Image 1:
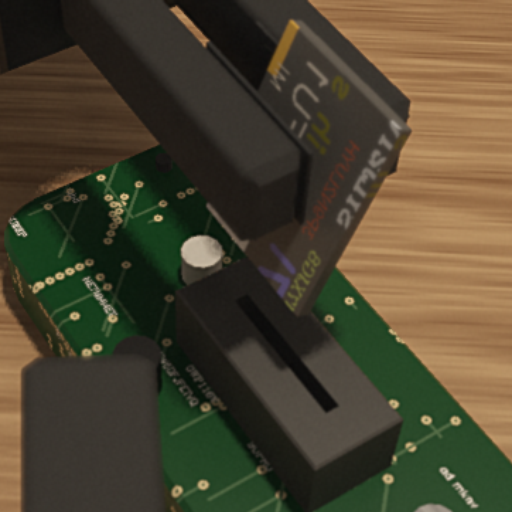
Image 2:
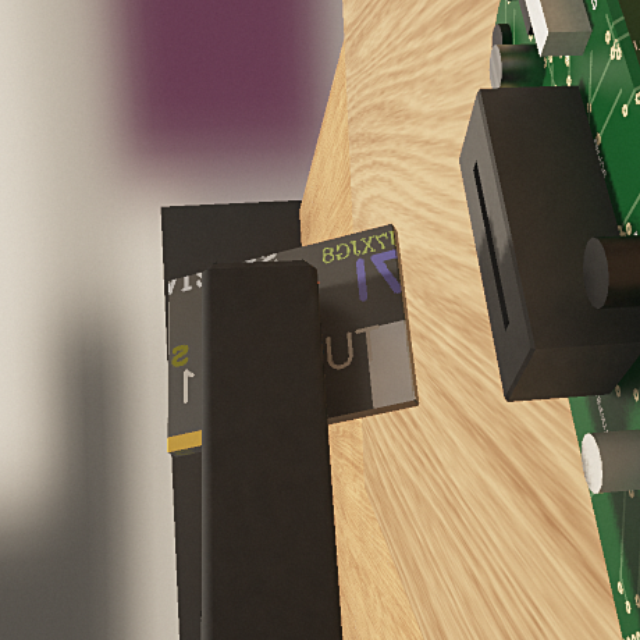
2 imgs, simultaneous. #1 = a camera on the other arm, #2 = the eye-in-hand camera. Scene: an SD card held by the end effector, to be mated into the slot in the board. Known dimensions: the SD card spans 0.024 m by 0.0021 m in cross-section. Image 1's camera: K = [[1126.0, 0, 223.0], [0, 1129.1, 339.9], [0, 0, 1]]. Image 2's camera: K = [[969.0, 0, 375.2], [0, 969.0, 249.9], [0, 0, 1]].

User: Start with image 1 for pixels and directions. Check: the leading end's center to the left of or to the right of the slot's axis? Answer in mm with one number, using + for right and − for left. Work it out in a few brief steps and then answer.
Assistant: Leading end at [255, 259], slot at [285, 351]
Gap along the axis ≈ 12.2 mm
Pushed straight in, it lands at [252, 310]
Its miss has a component of 36.1 px left
Scale that way ≈ 6.59 px/mm
Offset = 36.1 / 6.59 = 5.5 mm
Final answer: -5.5

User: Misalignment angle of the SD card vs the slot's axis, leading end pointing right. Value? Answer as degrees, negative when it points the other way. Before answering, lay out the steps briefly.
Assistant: Leading end at [255, 259]
30 mm back along its center line: [342, 85]
If it were straight, that would be at [264, 102]
The difference has a component of 77.4 px right
At about 7.95 px/mm, that's 77.4 / 7.95 = 9.7 mm
Its back end leans asin(9.7 / 30) = 19° that way, so its leading end points left
Final answer: -19

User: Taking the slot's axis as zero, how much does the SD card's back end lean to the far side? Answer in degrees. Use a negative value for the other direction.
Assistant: 14

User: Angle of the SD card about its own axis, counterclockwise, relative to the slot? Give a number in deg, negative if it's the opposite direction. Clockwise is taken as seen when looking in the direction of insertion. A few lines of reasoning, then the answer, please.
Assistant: Across its leading end, its midline runs from [211, 206] to [302, 316]
Matched to the slot, that would run from [211, 206] to [302, 316]
So it's rolled about 0°
Final answer: 0

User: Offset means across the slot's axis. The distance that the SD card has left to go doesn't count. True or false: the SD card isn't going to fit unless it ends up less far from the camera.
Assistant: True

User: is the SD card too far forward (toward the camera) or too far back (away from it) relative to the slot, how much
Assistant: too far back, 7.1 mm
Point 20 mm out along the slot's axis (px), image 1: [294, 265]
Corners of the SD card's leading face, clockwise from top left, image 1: [205, 207], [216, 205], [307, 315], [296, 317]
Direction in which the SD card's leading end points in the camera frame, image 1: [-0.36, 0.70, 0.62]
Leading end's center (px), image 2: [405, 310]
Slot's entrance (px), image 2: [490, 242]
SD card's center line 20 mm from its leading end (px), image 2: [255, 345]
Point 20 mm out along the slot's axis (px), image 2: [335, 250]
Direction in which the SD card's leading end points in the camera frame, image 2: [0.94, -0.24, -0.23]
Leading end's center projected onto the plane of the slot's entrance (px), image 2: [502, 304]

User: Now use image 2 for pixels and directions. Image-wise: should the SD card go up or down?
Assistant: Up

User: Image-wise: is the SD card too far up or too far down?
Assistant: Too far down
